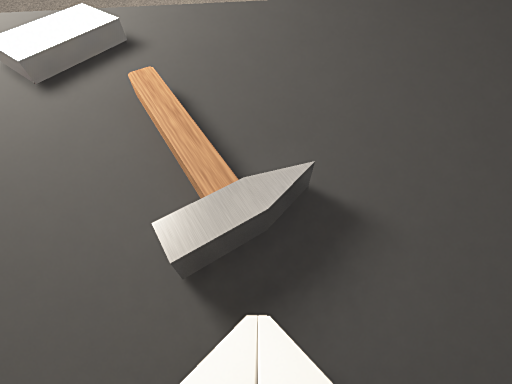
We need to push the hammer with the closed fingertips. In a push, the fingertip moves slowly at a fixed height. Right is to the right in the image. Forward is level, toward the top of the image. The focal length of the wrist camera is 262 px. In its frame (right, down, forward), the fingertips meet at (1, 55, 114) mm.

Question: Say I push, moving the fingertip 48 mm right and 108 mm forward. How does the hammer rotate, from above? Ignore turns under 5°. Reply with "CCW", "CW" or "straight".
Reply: straight
